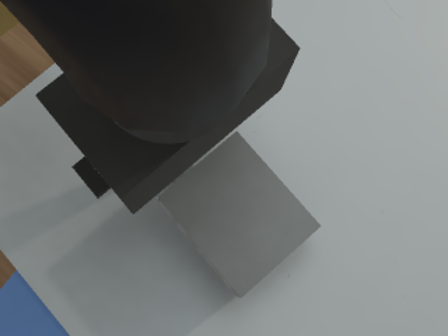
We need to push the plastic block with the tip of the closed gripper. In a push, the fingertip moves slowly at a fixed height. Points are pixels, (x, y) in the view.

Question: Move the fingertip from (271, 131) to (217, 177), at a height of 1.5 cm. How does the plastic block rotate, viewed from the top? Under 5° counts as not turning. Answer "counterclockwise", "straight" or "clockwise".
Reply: counterclockwise
